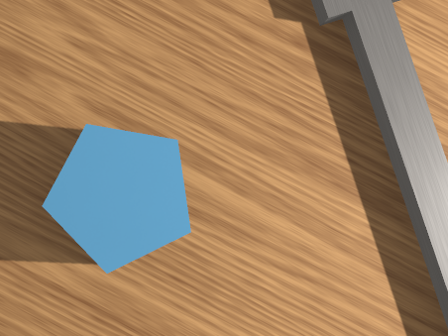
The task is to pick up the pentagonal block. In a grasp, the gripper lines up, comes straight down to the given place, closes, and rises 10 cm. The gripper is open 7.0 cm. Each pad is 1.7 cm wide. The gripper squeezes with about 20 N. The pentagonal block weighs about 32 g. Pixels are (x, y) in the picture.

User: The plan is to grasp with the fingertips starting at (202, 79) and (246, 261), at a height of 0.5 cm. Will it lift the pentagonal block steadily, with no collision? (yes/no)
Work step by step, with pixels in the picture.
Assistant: Way in: clear.
Between the pads: nothing. They close 0.7 cm to the side of it.
Answer: no
